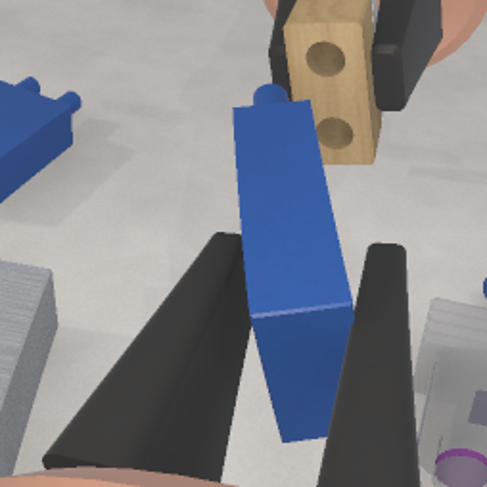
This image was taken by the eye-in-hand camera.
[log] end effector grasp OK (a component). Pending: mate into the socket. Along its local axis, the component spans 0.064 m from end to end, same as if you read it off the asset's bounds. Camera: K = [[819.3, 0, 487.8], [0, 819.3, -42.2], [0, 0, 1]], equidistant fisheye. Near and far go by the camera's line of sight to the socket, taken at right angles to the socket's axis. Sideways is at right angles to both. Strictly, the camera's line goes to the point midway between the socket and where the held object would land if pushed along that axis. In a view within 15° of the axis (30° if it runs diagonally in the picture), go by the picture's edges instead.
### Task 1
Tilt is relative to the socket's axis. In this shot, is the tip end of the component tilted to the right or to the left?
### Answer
It's tilted to the left.

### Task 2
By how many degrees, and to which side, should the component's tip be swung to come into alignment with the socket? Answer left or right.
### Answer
18 degrees, right

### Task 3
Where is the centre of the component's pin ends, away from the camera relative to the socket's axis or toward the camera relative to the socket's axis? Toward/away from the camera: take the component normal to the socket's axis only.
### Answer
away

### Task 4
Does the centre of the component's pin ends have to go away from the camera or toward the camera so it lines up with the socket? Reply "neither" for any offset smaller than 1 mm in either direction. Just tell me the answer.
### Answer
toward
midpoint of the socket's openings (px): [330, 97]
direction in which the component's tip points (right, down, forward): [-0.29, -0.44, 0.85]
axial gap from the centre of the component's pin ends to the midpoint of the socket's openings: 2.0 mm
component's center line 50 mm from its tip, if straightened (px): [210, 292]
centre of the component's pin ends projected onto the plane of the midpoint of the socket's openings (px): [276, 125]
